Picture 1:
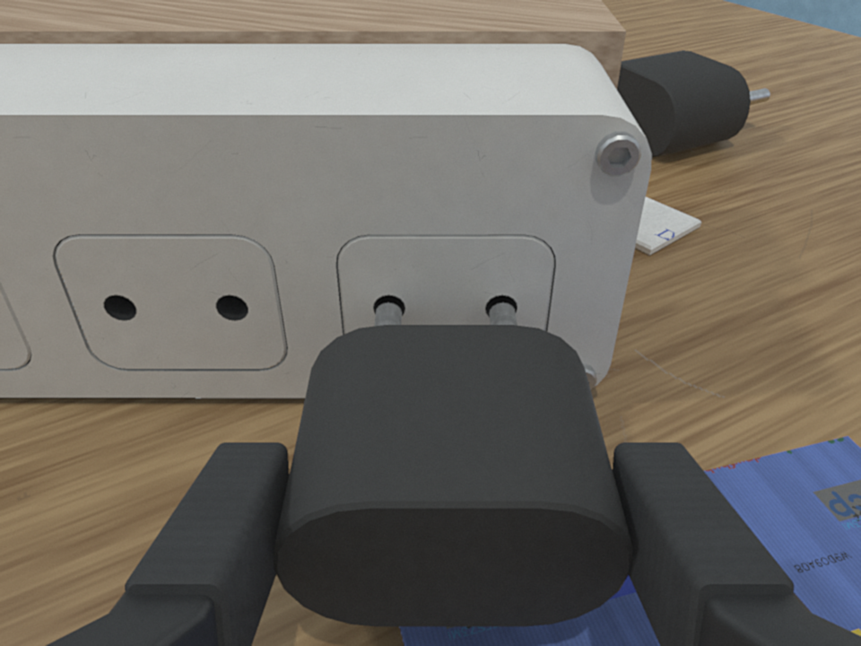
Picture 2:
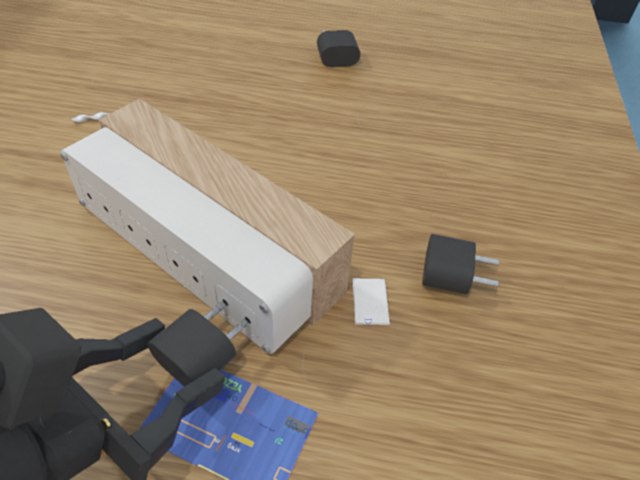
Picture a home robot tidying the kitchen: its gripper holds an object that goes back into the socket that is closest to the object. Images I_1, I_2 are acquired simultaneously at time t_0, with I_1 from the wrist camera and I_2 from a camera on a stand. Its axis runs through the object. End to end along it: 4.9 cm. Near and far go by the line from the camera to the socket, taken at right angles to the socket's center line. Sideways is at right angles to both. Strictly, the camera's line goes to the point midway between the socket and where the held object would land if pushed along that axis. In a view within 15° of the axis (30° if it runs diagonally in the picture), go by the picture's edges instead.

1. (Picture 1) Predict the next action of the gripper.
It's lined up and straight, so push it straight in.
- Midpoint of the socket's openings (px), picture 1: (445, 308)
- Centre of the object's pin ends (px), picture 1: (445, 311)
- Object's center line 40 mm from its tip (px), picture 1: (450, 506)
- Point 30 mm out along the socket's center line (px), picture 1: (448, 439)
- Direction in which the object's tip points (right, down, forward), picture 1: [0.00, -0.61, 0.80]
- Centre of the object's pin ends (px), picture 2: (235, 312)
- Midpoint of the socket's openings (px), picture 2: (236, 311)
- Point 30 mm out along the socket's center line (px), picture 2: (198, 344)
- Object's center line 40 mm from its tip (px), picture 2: (183, 357)
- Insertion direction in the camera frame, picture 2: [0.64, -0.56, 0.53]
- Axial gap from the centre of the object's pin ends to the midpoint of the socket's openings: 1 mm
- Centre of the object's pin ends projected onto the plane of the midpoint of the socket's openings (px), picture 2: (236, 311)
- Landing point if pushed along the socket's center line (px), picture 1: (445, 307)
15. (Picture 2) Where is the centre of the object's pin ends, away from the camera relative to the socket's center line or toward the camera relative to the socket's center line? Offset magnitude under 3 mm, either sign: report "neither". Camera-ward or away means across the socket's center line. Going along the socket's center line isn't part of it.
neither
